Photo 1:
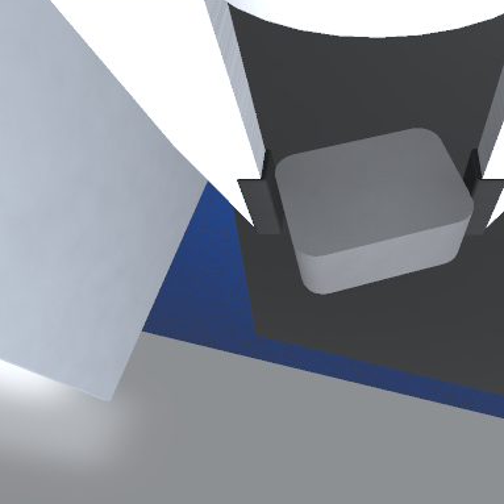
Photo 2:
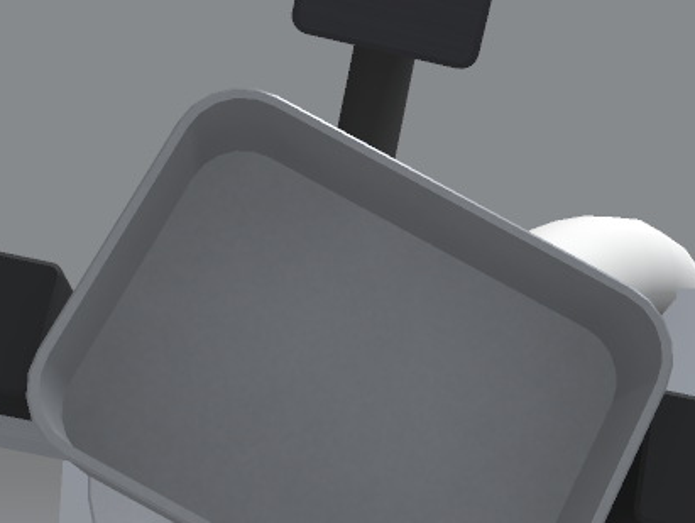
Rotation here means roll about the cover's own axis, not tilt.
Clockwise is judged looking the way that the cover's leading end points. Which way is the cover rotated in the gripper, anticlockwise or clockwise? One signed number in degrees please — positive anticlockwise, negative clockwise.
16.8
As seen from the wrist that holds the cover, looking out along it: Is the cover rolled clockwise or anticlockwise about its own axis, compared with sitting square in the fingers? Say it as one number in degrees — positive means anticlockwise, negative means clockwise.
16.8
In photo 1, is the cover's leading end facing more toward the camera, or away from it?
away
